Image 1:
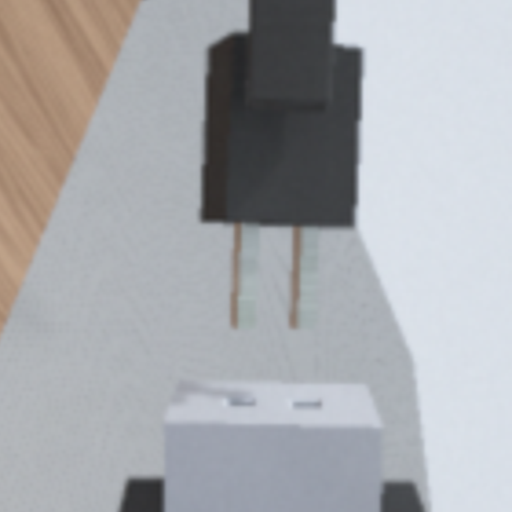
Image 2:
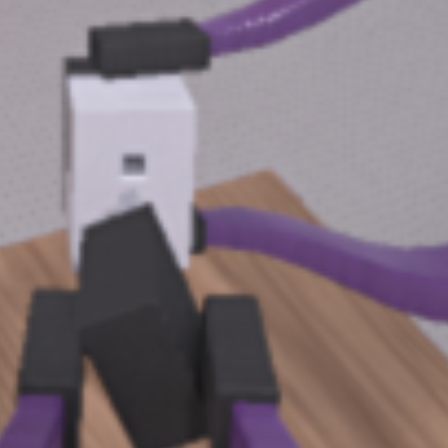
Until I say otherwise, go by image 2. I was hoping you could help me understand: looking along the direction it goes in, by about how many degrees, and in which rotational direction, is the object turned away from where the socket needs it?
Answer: 24° counterclockwise
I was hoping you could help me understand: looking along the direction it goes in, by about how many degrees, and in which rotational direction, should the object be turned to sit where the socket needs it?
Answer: 24° clockwise
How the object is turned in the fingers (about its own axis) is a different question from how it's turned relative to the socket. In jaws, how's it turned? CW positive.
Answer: -24°
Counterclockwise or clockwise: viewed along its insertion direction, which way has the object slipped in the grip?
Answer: It has slipped counterclockwise in the grip.
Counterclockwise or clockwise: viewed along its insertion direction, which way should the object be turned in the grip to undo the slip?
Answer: It should be turned clockwise in the grip.
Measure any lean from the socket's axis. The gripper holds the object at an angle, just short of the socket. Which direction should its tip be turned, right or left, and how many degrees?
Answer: Left, 6 degrees
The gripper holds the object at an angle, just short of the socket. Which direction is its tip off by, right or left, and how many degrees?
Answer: Right, 6 degrees
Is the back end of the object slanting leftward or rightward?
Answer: It slants leftward.
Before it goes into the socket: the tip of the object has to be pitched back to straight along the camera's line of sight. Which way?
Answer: Toward the lens
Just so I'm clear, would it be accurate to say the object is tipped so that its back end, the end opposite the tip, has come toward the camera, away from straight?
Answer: Yes
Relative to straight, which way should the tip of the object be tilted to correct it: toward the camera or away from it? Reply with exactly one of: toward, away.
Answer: toward
